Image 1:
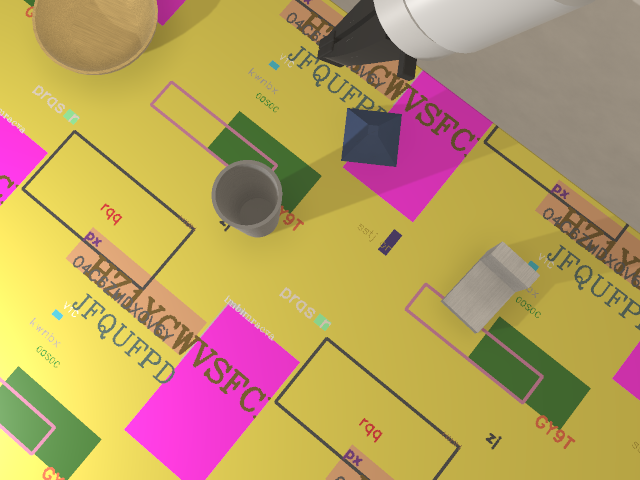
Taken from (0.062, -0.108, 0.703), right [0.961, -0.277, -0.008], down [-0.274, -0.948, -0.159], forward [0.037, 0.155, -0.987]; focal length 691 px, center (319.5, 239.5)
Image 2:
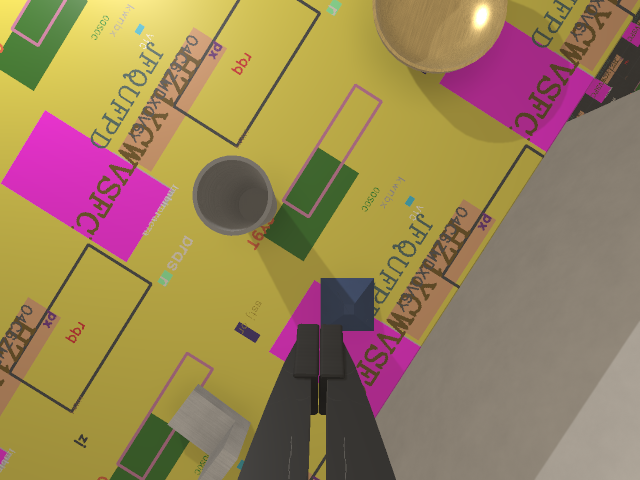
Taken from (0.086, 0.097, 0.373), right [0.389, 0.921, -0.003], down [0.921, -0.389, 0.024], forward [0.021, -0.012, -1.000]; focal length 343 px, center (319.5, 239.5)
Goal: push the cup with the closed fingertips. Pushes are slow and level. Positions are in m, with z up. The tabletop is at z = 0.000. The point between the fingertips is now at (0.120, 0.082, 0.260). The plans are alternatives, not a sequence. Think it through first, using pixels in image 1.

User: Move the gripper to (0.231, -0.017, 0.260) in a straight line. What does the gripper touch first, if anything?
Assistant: Path of the gripper's tip: (330, 53) to (532, 145)
Height above the table: 0.260 m to 0.260 m
Nothing is in the way.
Answer: Nothing

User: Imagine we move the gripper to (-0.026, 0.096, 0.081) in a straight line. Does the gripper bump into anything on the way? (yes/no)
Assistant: Path of the gripper's tip: (330, 53) to (173, 164)
Height above the table: 0.260 m to 0.081 m
Nothing is in the way.
Answer: no
